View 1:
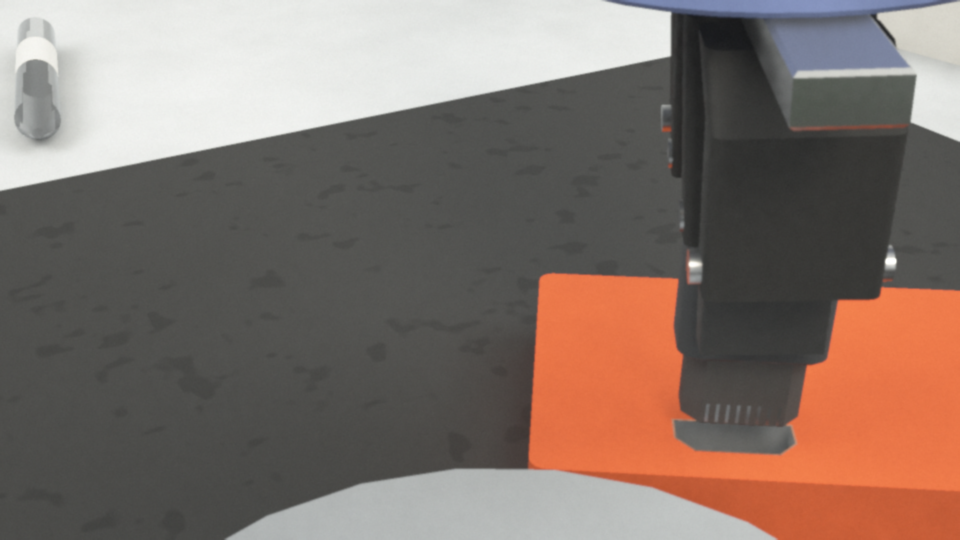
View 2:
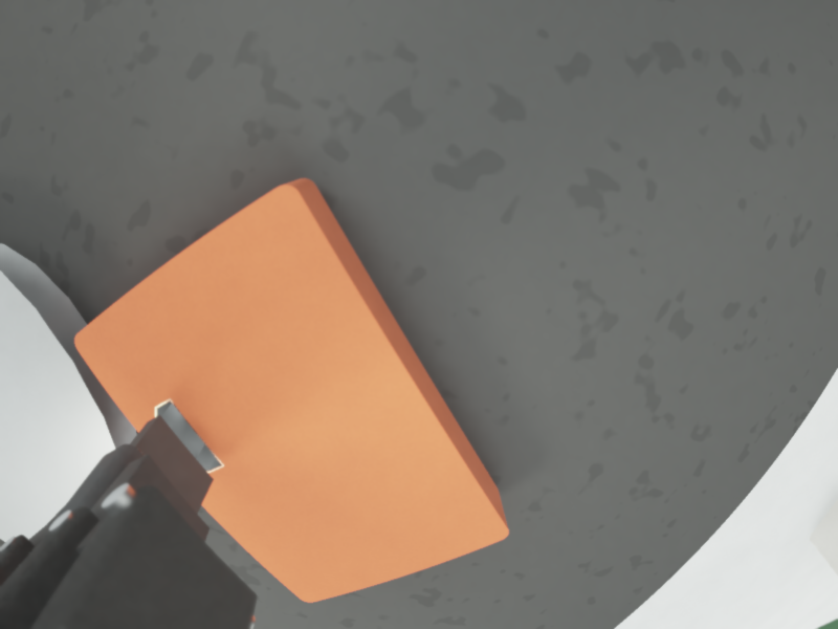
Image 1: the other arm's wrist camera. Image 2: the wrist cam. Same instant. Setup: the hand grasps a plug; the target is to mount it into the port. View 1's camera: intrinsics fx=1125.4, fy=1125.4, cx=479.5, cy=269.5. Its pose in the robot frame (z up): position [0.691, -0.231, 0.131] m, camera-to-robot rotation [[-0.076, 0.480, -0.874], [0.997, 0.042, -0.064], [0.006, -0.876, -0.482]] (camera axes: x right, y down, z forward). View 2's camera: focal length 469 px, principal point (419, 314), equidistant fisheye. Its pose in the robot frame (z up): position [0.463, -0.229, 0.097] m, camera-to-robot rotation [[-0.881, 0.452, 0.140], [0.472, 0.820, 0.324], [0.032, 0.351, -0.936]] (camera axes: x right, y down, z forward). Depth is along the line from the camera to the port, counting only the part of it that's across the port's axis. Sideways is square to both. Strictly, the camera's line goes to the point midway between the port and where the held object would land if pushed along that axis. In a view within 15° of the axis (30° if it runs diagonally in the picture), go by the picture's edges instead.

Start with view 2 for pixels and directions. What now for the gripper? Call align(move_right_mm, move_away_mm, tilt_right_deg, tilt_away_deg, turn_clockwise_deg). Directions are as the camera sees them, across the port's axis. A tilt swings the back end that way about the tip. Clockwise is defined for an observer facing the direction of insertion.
align(0.0, 0.0, 0, 0, 0)
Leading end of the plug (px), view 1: (738, 412)
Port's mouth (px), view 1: (734, 437)
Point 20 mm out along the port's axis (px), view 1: (749, 336)
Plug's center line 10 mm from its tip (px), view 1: (745, 361)
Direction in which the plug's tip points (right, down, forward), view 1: [-0.01, 0.88, 0.48]
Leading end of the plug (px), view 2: (176, 452)
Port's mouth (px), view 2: (185, 439)
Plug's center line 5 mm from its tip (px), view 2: (168, 466)
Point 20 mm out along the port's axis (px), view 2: (149, 495)
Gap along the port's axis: 5 mm
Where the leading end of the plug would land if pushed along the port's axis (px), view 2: (185, 439)
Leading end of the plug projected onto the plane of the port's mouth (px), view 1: (734, 437)
